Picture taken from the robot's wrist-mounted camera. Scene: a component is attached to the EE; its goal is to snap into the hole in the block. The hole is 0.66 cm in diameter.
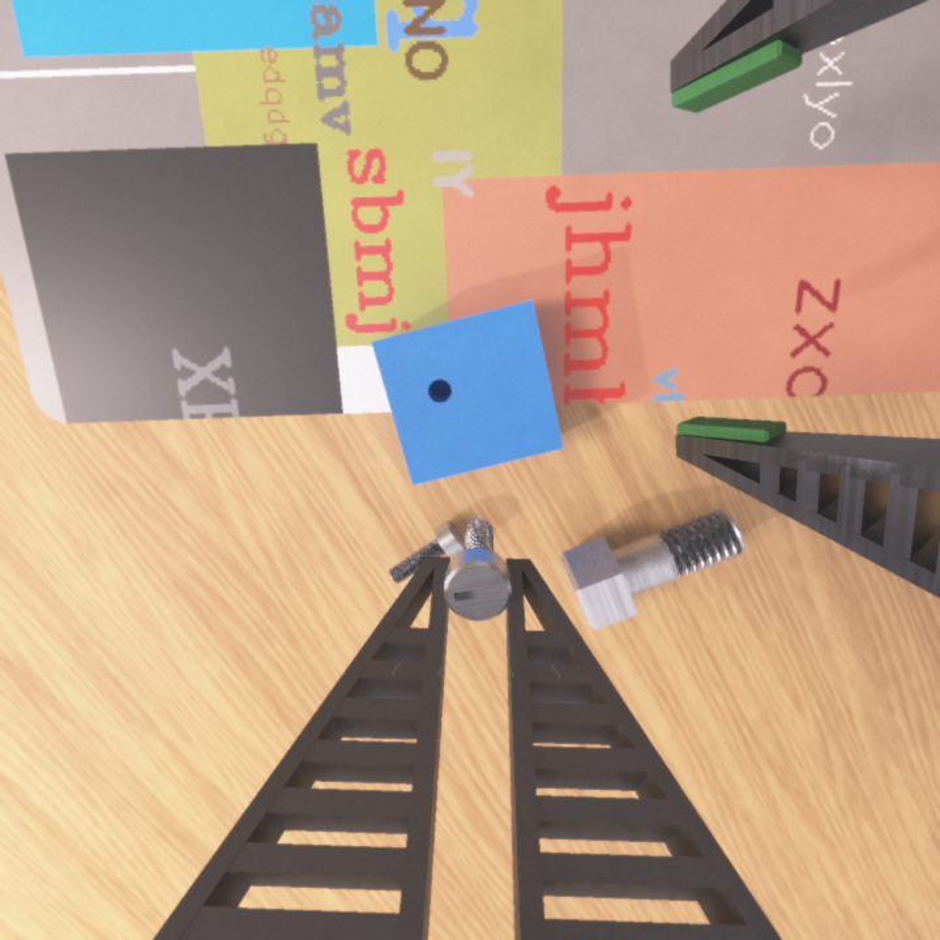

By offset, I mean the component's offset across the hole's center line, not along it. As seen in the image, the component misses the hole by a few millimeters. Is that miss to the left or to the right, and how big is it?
To the right, 10.0 mm
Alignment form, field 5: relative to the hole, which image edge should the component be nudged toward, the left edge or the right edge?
Left edge
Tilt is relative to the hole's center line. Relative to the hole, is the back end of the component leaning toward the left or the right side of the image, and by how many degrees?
Toward the left side, 3 degrees
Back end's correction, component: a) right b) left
a
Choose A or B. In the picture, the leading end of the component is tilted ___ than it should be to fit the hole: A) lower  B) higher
B
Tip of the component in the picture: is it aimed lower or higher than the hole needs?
higher
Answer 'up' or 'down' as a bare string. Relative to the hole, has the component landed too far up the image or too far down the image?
down
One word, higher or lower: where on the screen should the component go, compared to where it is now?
higher
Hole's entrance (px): (439, 391)
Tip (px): (479, 531)
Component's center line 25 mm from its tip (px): (477, 589)
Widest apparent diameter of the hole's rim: 24 px
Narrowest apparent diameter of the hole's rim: 23 px
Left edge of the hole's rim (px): (428, 391)
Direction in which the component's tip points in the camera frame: [0.03, -0.28, 0.96]
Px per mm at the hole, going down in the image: 3.6
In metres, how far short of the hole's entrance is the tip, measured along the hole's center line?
Hard to tell when looking along the axis: probably 0.0320 to 0.0480 m. A look from the side would settle it.
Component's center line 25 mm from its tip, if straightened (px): (484, 584)
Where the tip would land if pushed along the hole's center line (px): (475, 481)
